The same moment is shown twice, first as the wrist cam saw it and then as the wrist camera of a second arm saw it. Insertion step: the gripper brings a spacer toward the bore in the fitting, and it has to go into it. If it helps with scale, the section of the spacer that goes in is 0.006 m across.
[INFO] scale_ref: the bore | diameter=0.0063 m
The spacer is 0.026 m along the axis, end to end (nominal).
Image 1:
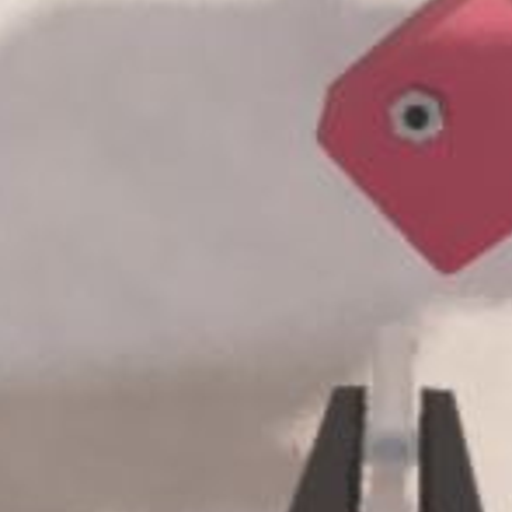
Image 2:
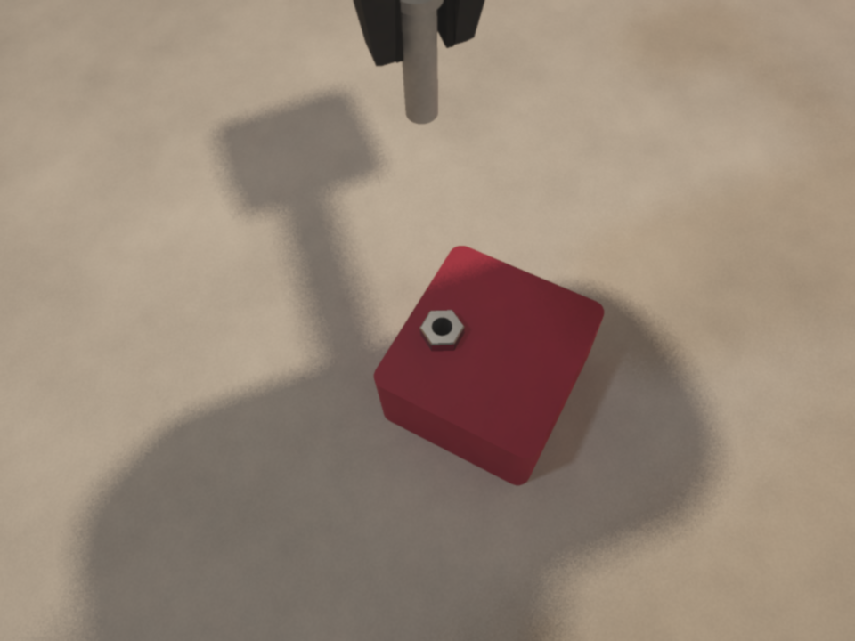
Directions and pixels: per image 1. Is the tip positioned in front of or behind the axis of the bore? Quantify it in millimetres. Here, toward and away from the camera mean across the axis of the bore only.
behind, 1.4 mm
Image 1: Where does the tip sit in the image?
[394, 339]
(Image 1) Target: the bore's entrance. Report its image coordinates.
[416, 117]
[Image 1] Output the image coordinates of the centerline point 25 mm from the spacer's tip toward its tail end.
[391, 448]
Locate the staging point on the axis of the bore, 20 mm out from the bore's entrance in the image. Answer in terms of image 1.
[415, 152]
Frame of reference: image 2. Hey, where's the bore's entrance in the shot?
[442, 326]
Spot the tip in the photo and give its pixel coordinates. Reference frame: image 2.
[421, 112]
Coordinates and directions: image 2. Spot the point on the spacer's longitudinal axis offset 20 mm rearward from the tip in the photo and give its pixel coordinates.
[417, 17]
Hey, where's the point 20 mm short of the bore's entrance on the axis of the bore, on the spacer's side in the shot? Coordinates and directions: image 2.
[440, 292]
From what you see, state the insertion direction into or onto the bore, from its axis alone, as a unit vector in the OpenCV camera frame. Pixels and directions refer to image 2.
[0.04, 0.47, 0.88]
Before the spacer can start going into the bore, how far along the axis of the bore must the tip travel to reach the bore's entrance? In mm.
88.2 mm
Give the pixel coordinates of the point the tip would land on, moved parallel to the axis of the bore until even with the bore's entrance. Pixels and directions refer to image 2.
[436, 332]
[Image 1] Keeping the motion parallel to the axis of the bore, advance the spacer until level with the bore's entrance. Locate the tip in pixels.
[406, 122]
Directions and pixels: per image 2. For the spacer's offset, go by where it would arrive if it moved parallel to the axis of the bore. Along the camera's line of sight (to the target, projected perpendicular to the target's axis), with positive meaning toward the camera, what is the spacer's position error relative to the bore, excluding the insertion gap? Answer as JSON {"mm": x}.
{"mm": 2.0}
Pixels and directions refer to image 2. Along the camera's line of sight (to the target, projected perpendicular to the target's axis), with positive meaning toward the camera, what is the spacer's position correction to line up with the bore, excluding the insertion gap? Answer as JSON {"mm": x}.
{"mm": -2.0}
